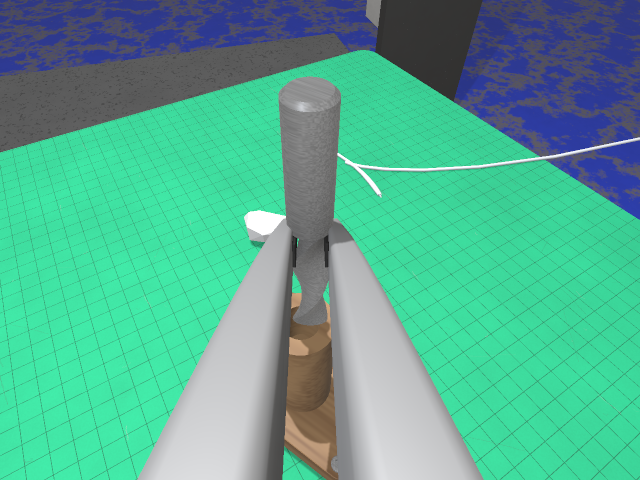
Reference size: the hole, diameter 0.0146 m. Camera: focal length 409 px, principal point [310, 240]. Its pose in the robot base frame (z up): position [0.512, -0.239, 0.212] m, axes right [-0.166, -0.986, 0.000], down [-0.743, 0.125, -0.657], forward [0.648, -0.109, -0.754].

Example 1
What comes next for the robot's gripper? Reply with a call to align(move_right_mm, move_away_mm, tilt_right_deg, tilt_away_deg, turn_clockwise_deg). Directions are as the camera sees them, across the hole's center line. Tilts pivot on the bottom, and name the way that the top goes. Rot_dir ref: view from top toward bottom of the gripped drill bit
align(-3.4, 1.6, 0, 0, 0)
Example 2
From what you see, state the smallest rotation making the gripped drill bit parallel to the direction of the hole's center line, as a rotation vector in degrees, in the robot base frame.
[0, 0, 0]
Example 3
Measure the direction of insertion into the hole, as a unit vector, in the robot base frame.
[0.00, 0.00, -1.00]
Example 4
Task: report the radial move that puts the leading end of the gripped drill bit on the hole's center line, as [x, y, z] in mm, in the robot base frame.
[2.1, 3.1, 0.0]
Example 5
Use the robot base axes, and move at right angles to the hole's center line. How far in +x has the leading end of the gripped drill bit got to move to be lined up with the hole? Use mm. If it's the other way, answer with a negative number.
2
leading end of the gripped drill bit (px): [310, 318]
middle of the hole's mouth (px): [301, 322]
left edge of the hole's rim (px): [281, 322]
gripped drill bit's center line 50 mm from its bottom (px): [309, 225]
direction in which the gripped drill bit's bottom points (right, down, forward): [0.00, 0.66, 0.75]
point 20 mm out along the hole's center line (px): [300, 293]
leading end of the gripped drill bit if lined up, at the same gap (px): [300, 314]
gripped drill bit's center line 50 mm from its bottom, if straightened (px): [309, 225]
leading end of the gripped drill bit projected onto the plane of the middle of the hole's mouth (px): [310, 326]
